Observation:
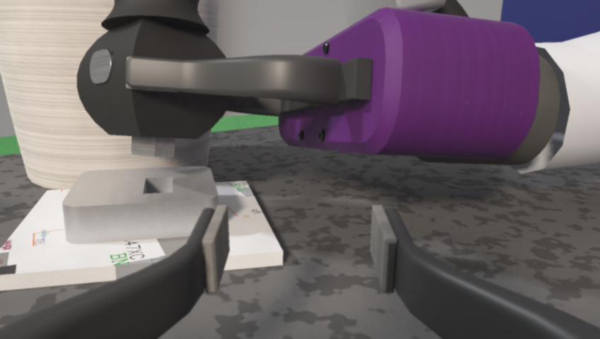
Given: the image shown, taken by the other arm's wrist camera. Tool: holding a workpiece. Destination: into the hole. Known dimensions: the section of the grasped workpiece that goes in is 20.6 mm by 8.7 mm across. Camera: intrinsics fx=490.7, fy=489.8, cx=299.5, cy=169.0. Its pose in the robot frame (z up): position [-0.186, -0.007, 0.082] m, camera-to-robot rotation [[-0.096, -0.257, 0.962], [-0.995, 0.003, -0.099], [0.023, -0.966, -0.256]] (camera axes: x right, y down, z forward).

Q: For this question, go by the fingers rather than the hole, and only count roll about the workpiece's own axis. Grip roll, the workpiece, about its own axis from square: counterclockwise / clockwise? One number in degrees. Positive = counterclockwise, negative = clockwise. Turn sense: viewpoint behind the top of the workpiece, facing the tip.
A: 30
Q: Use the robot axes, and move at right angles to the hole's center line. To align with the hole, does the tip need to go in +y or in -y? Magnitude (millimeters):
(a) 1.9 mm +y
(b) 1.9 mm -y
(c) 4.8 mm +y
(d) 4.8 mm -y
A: b
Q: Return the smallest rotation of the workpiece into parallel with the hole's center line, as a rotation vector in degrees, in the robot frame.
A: [-2, -11, 0]
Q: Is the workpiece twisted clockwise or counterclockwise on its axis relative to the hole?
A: counterclockwise
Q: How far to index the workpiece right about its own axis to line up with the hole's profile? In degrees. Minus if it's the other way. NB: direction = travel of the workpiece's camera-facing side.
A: -30
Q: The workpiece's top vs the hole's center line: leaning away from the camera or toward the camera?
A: away
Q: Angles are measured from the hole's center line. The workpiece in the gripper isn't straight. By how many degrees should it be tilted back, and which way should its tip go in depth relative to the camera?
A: 10°, tip away from the camera
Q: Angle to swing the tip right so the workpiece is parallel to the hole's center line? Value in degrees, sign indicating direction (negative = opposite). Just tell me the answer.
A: 5
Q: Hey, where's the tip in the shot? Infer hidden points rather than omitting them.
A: (152, 155)
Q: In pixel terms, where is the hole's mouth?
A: (158, 184)
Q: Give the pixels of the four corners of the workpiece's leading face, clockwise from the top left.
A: (132, 154), (150, 154), (173, 157), (154, 157)
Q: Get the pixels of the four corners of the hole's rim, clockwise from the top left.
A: (145, 177), (172, 176), (172, 192), (142, 193)
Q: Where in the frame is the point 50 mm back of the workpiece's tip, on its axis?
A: (155, 34)
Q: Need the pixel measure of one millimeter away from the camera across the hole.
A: 0.7
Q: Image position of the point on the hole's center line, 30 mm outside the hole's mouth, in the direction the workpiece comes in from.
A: (154, 114)
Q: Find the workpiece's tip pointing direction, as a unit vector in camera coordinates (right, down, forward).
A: [-0.05, 1.00, 0.06]
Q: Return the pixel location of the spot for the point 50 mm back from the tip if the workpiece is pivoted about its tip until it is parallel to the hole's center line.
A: (145, 31)
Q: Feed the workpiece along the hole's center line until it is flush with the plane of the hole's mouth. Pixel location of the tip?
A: (153, 184)
